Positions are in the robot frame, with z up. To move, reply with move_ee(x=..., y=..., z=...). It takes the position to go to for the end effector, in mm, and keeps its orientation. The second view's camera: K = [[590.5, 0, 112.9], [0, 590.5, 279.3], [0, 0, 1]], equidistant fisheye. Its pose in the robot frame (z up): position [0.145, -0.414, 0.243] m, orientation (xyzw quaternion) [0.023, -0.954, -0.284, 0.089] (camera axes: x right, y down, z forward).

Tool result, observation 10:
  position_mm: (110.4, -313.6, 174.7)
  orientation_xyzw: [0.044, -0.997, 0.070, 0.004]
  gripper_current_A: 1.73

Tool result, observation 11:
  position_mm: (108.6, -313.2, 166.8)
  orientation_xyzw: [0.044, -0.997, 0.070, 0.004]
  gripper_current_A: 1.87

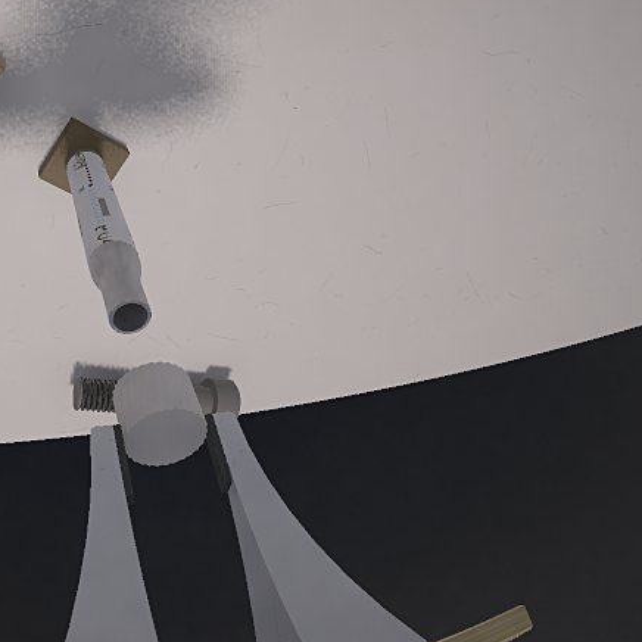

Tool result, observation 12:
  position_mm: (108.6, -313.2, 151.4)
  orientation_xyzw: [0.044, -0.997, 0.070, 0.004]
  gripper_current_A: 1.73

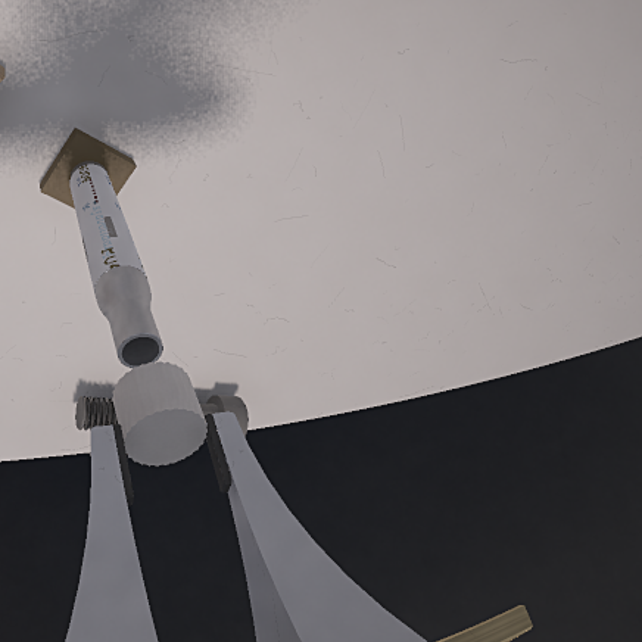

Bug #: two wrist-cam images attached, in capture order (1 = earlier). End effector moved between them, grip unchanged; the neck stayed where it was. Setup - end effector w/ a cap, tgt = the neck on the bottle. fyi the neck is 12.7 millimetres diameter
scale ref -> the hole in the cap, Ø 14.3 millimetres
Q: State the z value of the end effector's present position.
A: 151.4
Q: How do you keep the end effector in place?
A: move_ee(x=108.6, y=-313.2, z=151.4)
